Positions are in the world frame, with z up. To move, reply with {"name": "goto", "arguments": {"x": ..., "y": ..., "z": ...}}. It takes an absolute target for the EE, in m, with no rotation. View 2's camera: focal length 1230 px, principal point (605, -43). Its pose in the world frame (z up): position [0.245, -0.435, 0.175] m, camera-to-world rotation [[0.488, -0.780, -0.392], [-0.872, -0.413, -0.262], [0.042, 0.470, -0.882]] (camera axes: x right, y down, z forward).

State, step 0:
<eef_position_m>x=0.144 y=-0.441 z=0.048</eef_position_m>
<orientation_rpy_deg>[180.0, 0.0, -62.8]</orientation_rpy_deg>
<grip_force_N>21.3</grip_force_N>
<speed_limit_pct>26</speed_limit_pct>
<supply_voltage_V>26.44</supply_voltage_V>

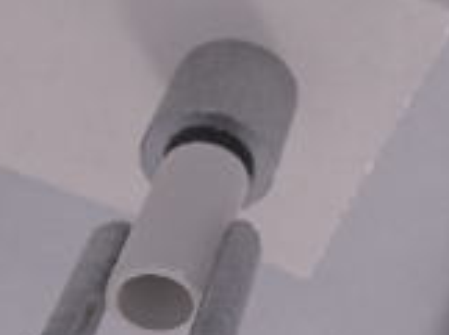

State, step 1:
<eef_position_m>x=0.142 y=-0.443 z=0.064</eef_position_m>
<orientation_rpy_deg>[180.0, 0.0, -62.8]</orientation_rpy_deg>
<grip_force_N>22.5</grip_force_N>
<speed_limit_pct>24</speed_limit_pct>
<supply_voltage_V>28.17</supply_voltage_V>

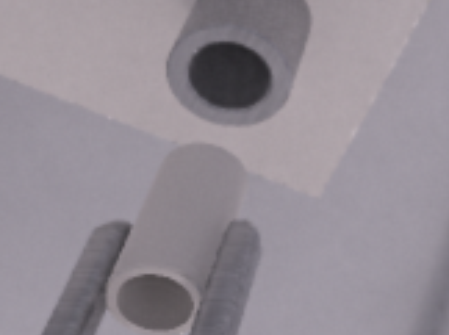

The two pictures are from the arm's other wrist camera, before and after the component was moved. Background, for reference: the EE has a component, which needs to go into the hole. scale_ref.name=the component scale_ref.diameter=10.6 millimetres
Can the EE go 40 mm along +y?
{"name": "goto", "arguments": {"x": 0.142, "y": -0.403, "z": 0.064}}

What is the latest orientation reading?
[180.0, 0.0, -62.8]
